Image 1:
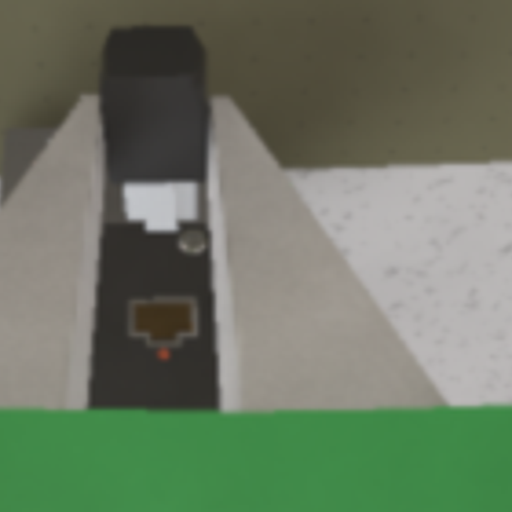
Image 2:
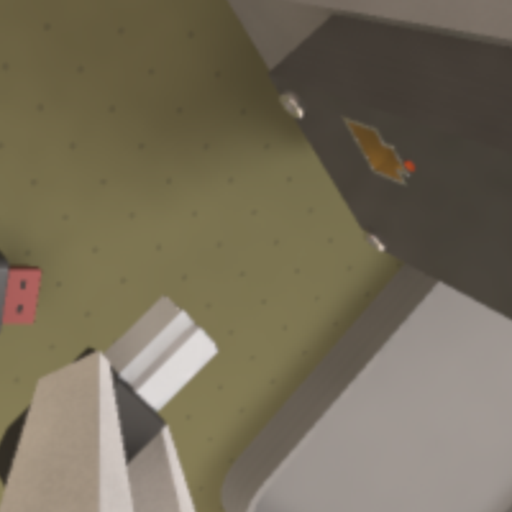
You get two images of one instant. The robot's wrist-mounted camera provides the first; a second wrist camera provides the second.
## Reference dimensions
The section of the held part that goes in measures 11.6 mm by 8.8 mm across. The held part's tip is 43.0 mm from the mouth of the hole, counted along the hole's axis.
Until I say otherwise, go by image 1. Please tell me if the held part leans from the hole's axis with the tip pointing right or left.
Right
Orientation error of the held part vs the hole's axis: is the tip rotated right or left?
Right
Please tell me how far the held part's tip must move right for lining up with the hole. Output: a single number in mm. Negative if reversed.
-0.1
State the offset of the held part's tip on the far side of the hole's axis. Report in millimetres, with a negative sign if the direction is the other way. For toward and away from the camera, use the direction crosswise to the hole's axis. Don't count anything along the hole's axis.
-1.3
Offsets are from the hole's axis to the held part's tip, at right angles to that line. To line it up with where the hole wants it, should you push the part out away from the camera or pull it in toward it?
Push out
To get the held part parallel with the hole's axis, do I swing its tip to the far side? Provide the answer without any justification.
No
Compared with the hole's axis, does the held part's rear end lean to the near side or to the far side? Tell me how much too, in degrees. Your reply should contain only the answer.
Near side, 2°
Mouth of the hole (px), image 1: [163, 317]
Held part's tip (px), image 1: [162, 204]
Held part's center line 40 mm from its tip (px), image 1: [151, 55]
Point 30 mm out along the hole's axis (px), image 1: [161, 238]
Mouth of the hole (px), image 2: [374, 151]
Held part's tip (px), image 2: [191, 322]
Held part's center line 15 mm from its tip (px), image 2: [129, 384]
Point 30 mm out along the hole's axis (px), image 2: [244, 268]
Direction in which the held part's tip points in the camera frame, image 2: [0.71, -0.71, 0.00]
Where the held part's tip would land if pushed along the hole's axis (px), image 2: [379, 152]
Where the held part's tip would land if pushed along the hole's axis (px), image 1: [164, 323]
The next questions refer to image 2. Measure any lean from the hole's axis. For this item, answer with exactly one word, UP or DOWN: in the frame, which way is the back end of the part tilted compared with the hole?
DOWN
